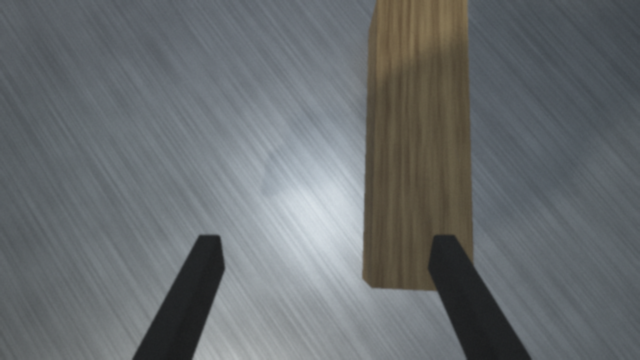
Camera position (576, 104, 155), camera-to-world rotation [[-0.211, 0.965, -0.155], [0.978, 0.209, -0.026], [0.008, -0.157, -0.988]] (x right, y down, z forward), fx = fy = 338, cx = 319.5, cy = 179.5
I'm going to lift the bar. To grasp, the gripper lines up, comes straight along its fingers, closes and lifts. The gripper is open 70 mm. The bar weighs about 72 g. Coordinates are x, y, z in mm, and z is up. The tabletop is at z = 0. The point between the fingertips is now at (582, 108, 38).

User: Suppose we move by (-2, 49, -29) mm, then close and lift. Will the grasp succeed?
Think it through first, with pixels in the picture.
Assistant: Open fingertips: (357, 269) and (523, 269)
Their height above the table: 10 mm
Way in: clear.
The fingers overlap it by 17 mm from their tips.
Width at the pads: 38 mm
Once gripped, the pads press on it head-on.
Weight: about 72 g
Center of mass: (413, 141)
The pads can hold that.
Answer: Yes.

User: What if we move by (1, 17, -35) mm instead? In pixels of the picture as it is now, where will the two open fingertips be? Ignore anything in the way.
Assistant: (283, 258) and (442, 258)

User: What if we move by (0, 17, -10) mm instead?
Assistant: (274, 260) and (465, 260)

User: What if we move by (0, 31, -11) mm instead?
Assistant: (313, 269) and (502, 269)
